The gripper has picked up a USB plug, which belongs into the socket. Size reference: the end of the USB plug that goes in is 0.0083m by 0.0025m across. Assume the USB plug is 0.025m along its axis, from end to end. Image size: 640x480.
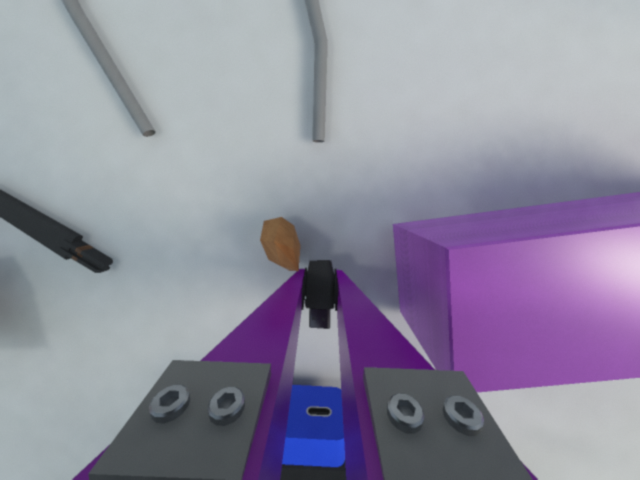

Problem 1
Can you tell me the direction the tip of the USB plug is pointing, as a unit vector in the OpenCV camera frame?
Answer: [-0.02, 0.98, -0.19]

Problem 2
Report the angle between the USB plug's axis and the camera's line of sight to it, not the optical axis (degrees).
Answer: 81

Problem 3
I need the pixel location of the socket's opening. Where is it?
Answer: (319, 411)

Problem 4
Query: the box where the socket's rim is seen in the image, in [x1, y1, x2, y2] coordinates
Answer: [307, 407, 330, 415]

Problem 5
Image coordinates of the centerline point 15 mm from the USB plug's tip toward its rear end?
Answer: (320, 286)

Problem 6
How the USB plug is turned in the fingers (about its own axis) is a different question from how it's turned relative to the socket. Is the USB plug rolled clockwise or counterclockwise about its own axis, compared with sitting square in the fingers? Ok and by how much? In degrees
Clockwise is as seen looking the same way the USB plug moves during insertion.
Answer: 20° clockwise

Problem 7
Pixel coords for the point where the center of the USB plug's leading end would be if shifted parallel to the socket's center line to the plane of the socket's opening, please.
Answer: (316, 413)

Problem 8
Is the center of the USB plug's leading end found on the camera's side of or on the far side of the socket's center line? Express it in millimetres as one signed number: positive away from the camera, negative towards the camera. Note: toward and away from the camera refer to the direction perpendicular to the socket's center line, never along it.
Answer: -1

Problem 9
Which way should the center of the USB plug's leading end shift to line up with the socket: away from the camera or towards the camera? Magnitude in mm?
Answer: 1 mm away

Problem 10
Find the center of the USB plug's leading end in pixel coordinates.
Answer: (319, 327)

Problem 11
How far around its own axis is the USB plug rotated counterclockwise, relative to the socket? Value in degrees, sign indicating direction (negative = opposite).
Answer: -19

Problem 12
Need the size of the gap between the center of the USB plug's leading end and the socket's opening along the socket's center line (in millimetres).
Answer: 37

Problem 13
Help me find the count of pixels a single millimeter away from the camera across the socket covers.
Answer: 2.2

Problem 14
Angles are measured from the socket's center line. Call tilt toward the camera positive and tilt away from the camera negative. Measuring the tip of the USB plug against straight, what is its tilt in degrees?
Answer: +21°

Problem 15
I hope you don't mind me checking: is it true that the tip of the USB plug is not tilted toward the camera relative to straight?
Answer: No
